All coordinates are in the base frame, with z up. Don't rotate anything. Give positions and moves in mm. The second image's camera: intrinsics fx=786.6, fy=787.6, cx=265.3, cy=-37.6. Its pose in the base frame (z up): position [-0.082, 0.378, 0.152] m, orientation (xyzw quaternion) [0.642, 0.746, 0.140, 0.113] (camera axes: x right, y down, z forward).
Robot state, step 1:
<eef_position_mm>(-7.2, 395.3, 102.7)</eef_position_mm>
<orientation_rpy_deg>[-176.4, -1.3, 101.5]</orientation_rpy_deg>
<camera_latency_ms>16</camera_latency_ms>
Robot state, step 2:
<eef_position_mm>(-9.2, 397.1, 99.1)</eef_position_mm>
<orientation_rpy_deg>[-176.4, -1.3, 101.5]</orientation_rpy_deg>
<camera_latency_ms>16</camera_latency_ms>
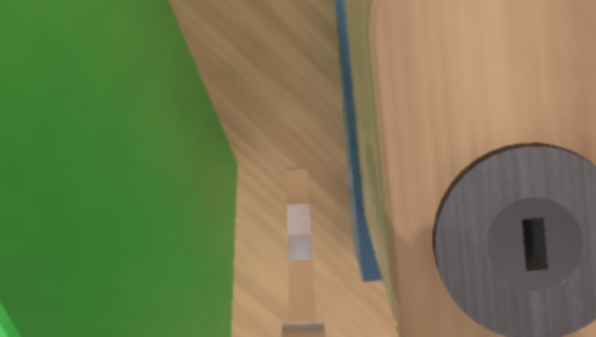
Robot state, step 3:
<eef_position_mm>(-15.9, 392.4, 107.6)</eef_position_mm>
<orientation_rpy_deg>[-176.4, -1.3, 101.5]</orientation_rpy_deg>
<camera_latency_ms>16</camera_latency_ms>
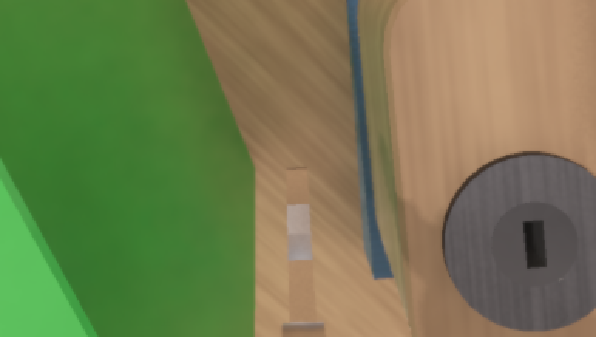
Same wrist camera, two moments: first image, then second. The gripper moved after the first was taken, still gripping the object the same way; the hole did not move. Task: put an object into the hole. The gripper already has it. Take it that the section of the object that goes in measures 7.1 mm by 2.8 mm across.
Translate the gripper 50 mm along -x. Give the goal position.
(-65.9, 392.4, 107.6)

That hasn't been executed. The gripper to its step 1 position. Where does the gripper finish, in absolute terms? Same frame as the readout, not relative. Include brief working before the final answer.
Now at (-15.9, 392.4, 107.6)
Move by (8.7, 2.9, -4.9)
x: -15.9 + 8.7 = -7.2
y: 392.4 + 2.9 = 395.3
z: 107.6 - 4.9 = 102.7
Answer: (-7.2, 395.3, 102.7)
